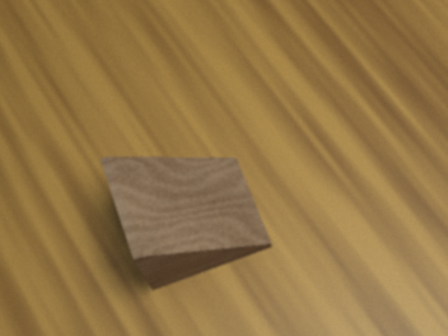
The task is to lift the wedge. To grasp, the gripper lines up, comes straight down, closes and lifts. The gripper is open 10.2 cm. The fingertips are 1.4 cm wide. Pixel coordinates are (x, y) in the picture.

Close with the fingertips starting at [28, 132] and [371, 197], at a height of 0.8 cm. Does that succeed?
No.
